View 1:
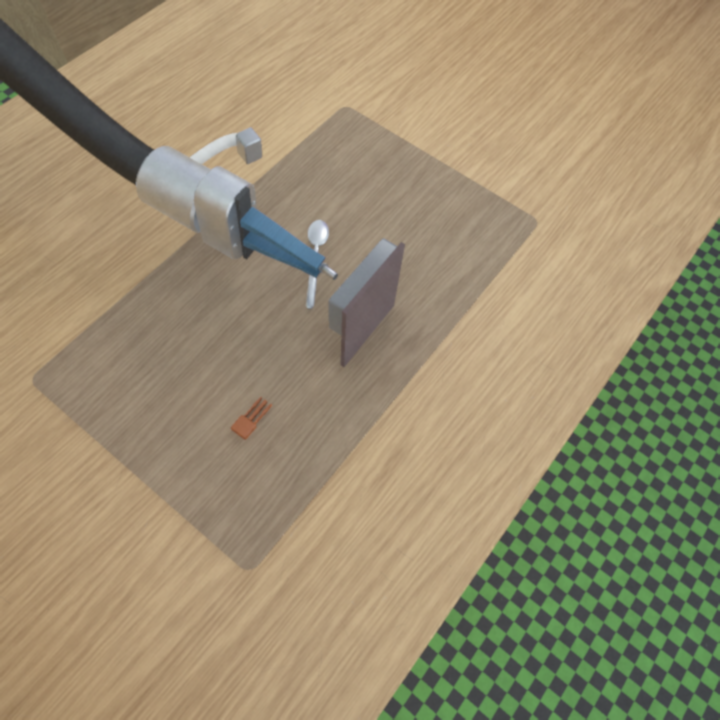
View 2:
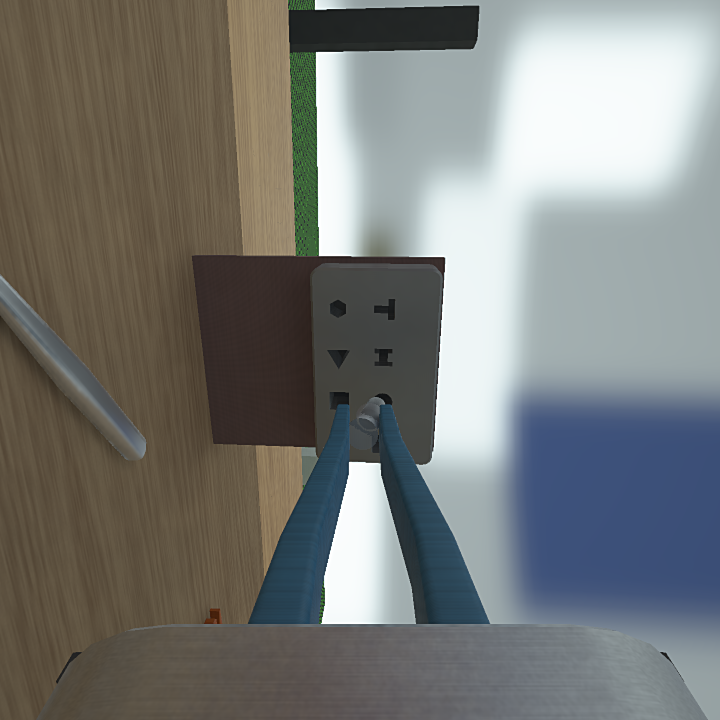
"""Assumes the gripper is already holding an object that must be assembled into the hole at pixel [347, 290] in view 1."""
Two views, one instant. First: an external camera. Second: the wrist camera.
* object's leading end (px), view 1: (335, 276)
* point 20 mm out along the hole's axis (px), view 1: (332, 280)
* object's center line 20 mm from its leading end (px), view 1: (322, 267)
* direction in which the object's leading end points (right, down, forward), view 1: [0.72, 0.58, -0.38]
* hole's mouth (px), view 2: (382, 402)
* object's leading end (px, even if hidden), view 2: (376, 406)
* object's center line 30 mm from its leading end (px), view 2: (365, 427)
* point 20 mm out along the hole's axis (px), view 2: (381, 420)
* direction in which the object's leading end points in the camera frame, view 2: [0.18, -0.17, 0.97]
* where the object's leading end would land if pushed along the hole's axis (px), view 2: (377, 388)
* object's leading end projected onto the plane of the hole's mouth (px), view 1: (351, 286)
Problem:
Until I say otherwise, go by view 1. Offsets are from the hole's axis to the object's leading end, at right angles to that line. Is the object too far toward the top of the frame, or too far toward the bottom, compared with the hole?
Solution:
Too far toward the top
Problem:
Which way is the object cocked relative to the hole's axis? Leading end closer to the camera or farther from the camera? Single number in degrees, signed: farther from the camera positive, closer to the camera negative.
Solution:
-9.8
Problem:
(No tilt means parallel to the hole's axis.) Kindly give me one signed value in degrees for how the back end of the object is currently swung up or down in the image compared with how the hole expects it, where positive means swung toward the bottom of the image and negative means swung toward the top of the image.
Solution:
-4.3°
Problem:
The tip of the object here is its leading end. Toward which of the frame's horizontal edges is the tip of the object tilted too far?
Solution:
Toward the bottom edge
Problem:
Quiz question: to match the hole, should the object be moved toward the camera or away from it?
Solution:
Toward it
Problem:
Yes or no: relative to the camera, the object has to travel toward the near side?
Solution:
Yes
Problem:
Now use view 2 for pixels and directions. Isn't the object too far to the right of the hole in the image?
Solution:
No
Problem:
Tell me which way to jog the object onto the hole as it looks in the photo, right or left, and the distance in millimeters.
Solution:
Right, 3 millimeters
